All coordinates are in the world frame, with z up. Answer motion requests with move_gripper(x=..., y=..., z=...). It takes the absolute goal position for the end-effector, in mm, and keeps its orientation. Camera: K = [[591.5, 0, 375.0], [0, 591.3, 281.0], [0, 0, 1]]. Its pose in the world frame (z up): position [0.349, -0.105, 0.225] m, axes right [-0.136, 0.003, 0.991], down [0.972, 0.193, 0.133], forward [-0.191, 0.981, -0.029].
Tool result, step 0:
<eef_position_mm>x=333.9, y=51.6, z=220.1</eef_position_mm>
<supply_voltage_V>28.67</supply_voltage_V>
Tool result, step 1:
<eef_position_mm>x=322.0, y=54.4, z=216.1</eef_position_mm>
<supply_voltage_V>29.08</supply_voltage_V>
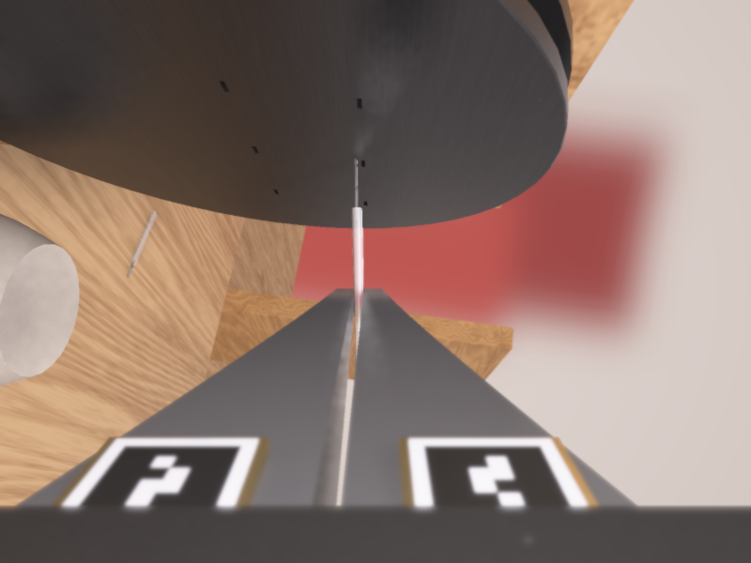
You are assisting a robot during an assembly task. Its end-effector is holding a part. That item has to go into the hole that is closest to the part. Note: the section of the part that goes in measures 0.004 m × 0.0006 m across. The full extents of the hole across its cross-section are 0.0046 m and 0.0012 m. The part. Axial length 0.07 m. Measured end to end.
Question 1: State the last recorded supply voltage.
29.08 V
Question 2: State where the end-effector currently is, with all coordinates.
x=322.0, y=54.4, z=216.1
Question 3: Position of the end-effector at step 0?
x=333.9, y=51.6, z=220.1
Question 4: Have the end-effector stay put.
move_gripper(x=322.0, y=54.4, z=216.1)
